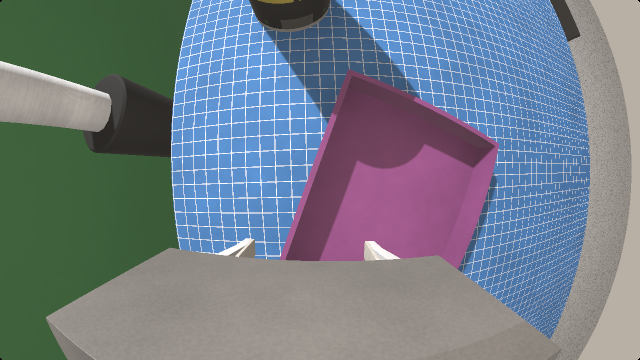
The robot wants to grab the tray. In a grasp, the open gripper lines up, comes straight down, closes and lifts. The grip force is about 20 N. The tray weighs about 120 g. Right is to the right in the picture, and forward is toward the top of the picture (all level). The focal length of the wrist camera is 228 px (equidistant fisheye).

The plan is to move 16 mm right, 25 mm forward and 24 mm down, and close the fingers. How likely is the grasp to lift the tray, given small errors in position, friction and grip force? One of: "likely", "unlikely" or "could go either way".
likely

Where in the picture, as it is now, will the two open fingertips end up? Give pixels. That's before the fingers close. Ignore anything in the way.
[281, 207] and [379, 207]
